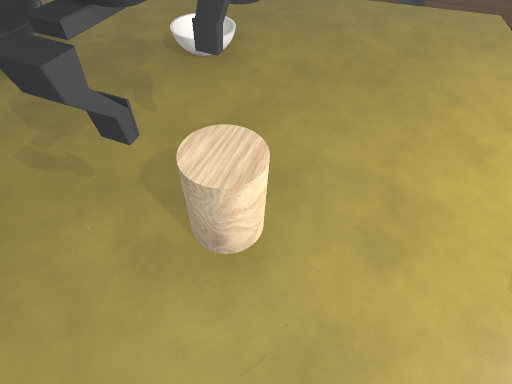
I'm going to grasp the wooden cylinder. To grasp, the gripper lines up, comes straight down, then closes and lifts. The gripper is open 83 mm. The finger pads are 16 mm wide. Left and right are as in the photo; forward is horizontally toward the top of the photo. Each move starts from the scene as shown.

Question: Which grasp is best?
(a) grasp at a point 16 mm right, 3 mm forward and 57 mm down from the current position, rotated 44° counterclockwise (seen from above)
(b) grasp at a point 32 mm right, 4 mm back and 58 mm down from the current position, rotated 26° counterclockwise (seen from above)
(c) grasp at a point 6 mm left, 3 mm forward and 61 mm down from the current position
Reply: (b)
